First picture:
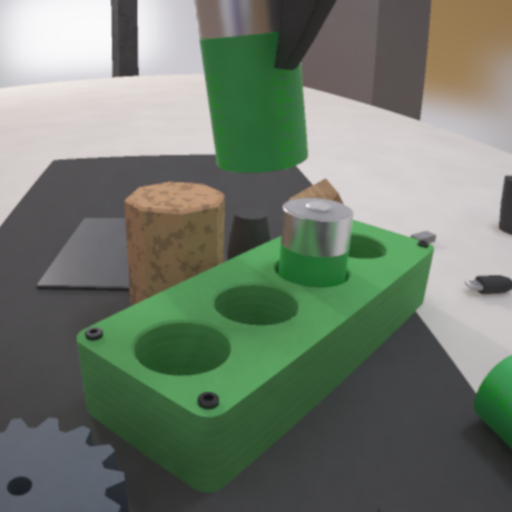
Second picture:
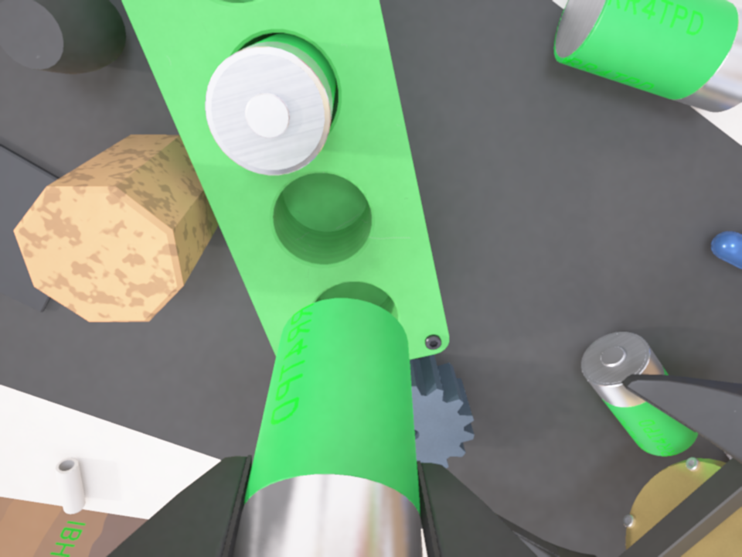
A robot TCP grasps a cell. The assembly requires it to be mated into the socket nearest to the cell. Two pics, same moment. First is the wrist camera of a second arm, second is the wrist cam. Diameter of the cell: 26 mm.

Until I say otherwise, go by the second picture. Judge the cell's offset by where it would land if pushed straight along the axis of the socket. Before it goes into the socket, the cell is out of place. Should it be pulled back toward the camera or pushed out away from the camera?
Pulled back
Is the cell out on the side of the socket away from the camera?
Yes
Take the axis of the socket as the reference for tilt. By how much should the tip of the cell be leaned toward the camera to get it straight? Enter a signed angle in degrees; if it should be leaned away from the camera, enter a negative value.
-8°
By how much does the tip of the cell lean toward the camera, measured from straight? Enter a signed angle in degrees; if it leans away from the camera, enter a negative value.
8°
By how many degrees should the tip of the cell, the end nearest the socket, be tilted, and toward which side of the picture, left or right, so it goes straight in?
2° to the left
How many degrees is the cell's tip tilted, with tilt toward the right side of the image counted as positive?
2°
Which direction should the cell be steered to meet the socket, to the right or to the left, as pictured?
It should be steered to the left.
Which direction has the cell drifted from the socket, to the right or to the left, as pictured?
It has drifted to the right.
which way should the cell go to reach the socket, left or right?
left
